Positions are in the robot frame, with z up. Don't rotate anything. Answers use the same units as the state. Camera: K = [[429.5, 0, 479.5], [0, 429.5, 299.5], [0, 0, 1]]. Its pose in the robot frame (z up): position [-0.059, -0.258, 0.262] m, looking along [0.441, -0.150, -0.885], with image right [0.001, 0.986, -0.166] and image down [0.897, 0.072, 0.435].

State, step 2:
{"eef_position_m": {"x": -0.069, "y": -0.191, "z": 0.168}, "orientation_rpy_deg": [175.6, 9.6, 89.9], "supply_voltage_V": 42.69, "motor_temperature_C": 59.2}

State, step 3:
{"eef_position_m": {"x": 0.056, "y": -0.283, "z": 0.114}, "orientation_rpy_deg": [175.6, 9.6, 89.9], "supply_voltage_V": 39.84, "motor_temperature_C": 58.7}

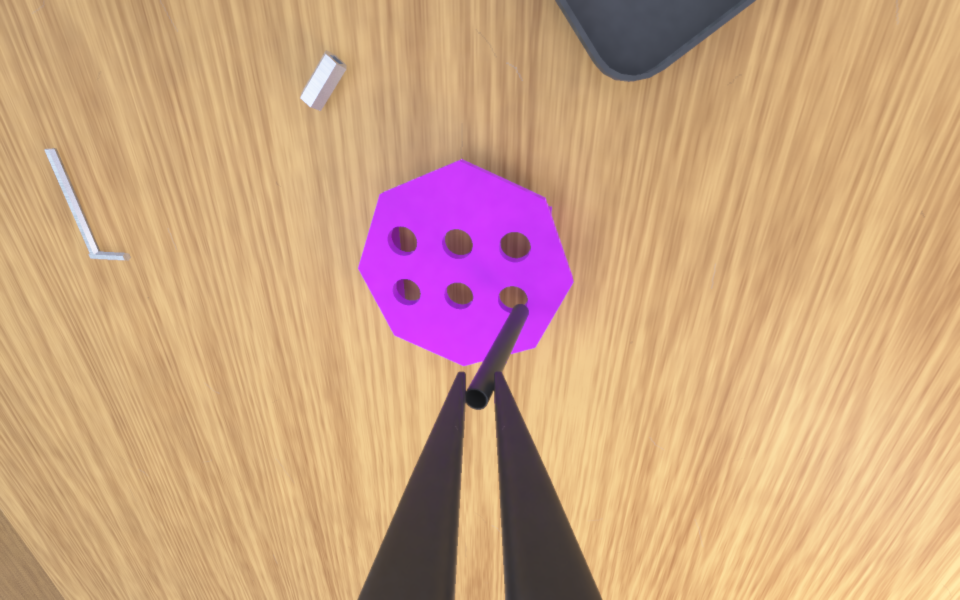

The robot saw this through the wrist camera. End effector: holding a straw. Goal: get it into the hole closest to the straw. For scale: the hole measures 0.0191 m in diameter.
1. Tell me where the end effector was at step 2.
{"x": -0.069, "y": -0.191, "z": 0.168}
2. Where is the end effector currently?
{"x": 0.056, "y": -0.283, "z": 0.114}
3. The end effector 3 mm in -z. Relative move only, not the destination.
{"x": 0.000, "y": 0.000, "z": -0.003}
